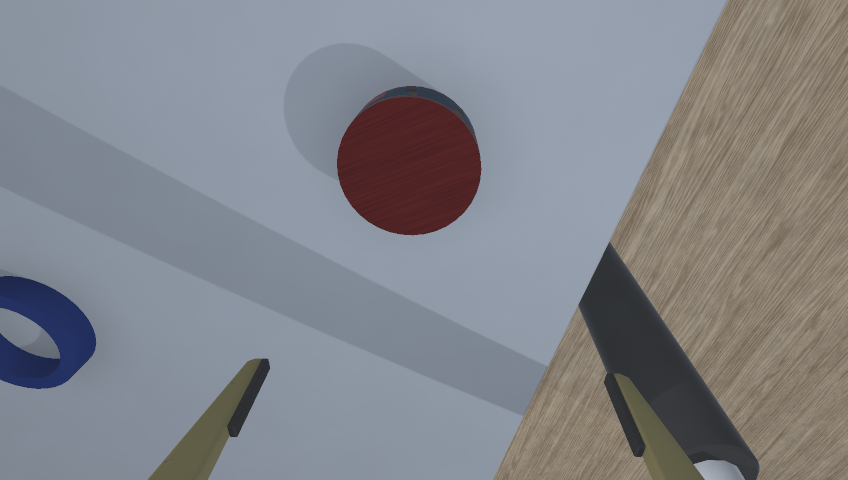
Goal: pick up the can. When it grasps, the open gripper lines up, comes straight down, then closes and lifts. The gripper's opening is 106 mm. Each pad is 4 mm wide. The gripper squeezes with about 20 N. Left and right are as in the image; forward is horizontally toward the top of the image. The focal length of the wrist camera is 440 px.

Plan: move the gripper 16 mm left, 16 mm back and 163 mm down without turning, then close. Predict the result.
It slips out as the fingers close.

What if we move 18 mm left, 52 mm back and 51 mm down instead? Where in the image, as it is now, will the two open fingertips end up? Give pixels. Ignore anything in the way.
[287, 366] and [509, 375]

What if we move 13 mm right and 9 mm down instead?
[318, 344] and [636, 357]
